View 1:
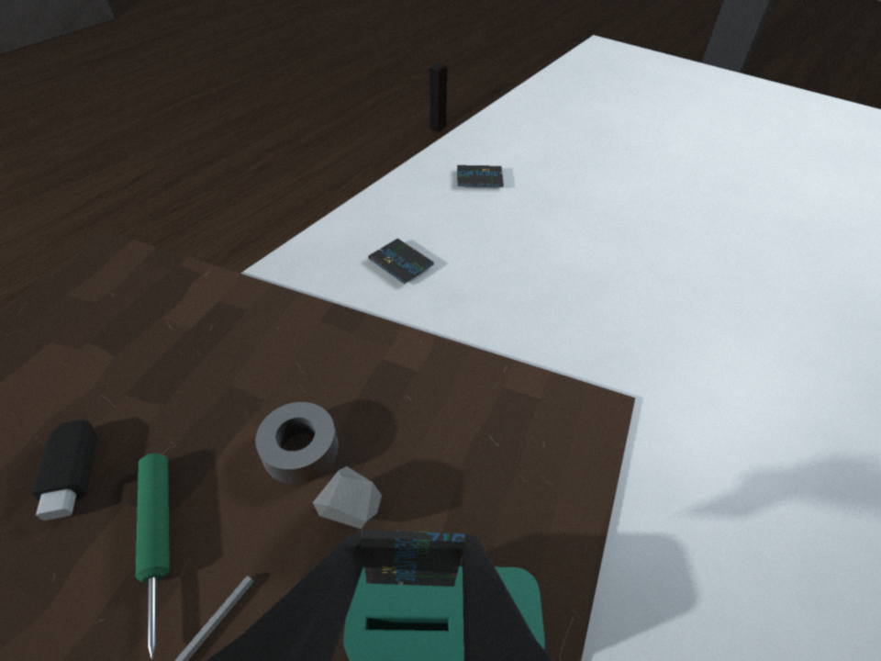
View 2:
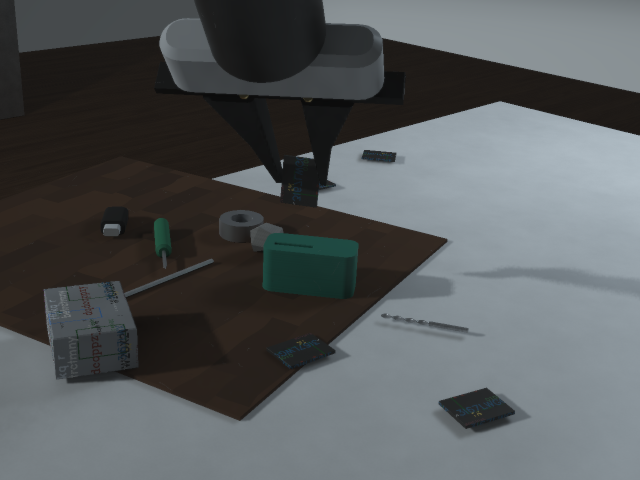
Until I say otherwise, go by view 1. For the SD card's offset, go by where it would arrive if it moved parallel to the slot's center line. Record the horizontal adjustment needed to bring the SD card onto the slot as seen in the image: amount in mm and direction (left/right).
1.6 mm left

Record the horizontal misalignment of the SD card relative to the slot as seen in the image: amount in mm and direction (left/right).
1.6 mm right

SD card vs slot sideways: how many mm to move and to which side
1.6 mm, left

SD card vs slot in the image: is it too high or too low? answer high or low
high

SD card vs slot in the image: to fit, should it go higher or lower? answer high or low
low

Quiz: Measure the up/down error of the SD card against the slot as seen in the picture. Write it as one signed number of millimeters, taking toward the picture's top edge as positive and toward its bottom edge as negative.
+3.9 mm

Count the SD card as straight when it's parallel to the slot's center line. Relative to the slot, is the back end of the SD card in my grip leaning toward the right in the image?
Yes

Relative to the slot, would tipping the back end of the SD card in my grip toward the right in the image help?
No
